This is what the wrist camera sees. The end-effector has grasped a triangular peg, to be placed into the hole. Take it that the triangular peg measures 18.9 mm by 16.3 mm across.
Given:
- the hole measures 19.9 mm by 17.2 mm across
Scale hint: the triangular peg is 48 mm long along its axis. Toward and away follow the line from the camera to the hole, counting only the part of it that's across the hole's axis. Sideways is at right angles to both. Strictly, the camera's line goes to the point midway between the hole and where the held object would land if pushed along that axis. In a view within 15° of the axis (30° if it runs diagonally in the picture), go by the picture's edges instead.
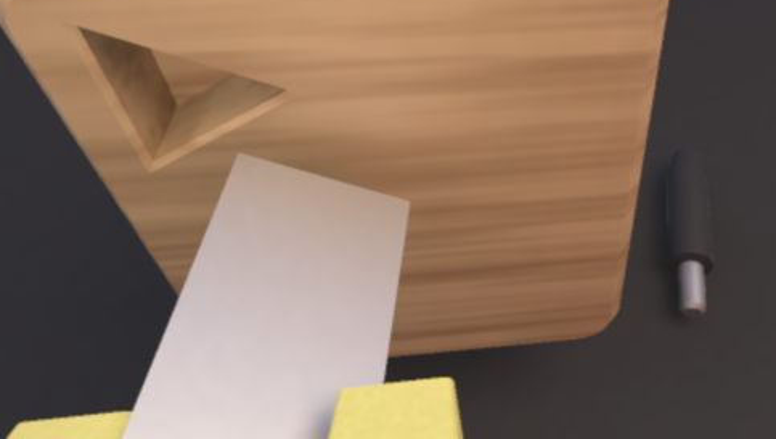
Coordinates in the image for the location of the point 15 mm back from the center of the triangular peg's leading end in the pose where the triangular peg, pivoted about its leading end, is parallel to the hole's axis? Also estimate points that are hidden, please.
[289, 333]
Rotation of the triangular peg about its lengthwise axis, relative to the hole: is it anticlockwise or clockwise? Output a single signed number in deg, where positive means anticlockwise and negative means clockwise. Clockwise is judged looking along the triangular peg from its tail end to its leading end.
2
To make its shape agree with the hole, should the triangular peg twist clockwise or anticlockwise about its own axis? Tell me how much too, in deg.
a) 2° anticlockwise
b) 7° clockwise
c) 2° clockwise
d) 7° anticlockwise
c
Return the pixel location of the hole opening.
[173, 101]
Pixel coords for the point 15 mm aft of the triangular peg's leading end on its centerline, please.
[278, 333]
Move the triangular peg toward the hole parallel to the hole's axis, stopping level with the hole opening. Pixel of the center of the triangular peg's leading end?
[320, 170]
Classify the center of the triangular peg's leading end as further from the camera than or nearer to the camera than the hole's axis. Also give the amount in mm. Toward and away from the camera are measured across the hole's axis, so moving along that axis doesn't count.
6.3 mm further
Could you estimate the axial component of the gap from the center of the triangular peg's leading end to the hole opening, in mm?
5.0
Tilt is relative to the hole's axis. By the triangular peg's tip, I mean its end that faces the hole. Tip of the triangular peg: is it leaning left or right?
Right.
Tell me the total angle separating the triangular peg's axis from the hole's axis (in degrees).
4
